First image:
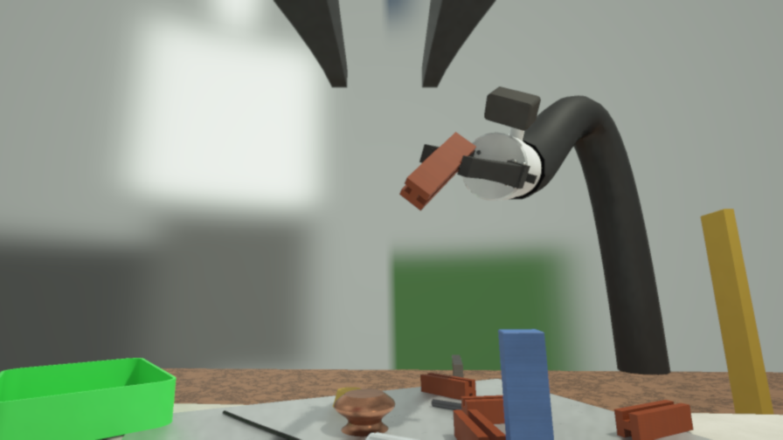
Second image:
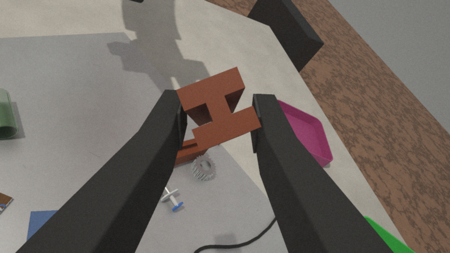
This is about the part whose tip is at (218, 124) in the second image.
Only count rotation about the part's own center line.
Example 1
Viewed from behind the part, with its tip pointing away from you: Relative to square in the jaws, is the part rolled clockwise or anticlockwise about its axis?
Anticlockwise

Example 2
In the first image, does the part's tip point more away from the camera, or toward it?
Toward

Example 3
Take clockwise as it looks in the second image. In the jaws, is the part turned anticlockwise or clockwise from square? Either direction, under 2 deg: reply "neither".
Anticlockwise

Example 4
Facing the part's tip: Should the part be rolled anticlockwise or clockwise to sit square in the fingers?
Anticlockwise
